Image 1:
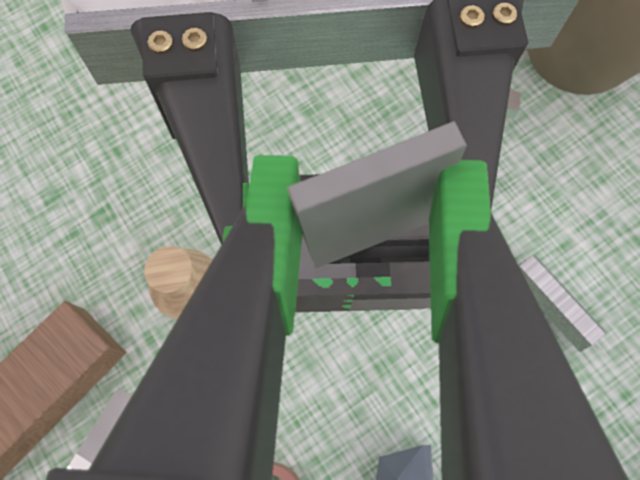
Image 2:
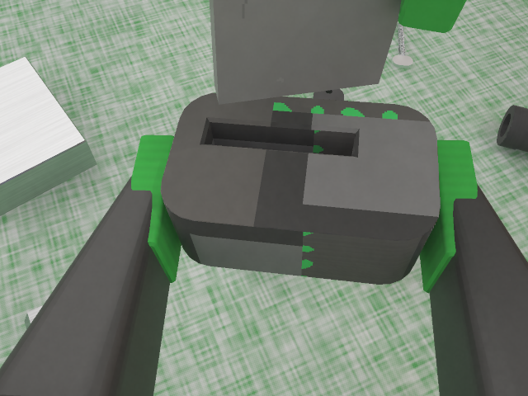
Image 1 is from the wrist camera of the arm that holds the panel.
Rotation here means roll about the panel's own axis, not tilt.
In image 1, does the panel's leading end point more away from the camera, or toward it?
away
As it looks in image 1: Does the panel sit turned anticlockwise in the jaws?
yes
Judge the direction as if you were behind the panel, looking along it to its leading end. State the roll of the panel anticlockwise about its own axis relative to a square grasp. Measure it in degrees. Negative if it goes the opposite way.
24.8
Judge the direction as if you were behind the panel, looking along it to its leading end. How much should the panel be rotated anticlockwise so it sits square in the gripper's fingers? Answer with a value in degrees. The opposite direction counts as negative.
-24.8
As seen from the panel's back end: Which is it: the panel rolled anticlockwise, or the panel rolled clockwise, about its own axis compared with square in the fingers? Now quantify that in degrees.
anticlockwise, 24.8°
